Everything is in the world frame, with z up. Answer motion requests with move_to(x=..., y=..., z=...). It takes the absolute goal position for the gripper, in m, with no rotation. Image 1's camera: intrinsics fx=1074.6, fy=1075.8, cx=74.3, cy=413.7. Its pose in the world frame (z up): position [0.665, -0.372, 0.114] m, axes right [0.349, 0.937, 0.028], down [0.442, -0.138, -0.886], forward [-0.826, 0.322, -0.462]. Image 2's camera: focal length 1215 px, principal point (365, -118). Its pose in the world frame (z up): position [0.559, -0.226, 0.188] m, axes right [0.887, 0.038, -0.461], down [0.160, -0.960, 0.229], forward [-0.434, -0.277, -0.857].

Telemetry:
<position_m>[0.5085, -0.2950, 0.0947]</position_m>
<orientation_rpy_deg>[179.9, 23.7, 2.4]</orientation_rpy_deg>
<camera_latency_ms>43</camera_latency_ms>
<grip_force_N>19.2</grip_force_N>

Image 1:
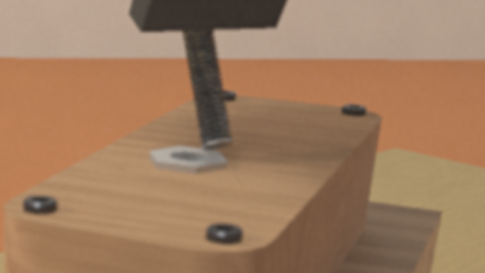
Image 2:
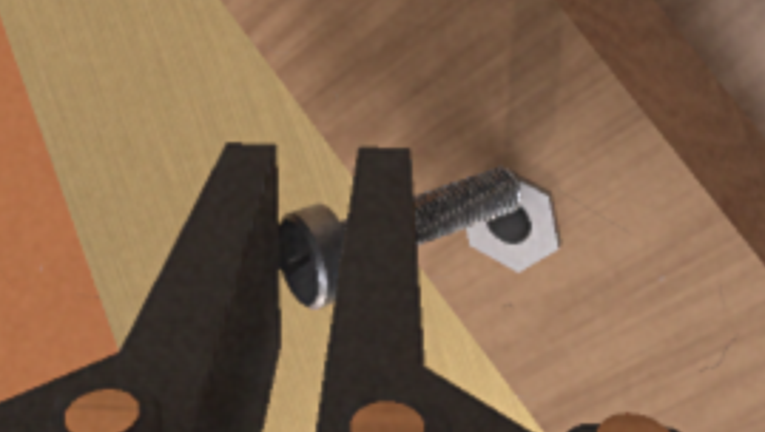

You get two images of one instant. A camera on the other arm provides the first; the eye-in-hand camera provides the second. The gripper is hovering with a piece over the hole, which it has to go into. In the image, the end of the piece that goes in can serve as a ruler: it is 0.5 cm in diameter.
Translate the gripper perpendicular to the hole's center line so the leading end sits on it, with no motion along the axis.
move_to(x=0.5084, y=-0.2998, z=0.0947)
